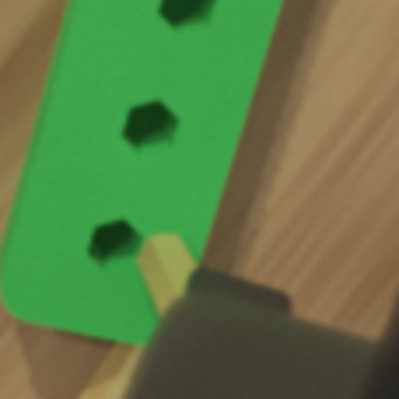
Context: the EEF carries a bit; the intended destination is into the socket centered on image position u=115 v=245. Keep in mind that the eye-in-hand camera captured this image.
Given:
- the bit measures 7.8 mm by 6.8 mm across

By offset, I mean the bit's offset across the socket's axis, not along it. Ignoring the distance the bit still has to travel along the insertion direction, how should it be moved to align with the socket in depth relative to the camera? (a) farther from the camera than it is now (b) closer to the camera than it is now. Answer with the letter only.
b
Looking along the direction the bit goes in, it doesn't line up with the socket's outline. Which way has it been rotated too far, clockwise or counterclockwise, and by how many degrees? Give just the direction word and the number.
clockwise 11.3
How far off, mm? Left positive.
-6 mm
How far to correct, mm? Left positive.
6 mm
